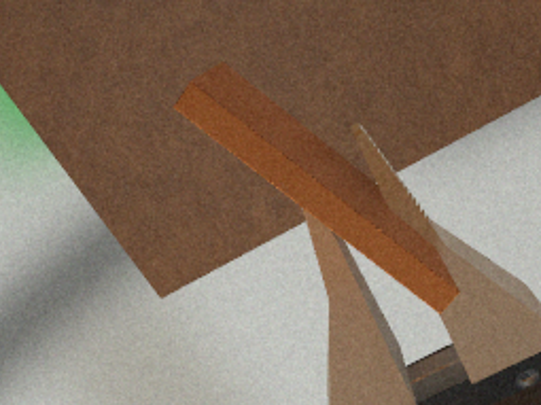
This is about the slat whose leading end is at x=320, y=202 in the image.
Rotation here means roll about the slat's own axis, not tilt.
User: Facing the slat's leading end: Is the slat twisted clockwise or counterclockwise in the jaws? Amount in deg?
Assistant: 24.4 deg counterclockwise
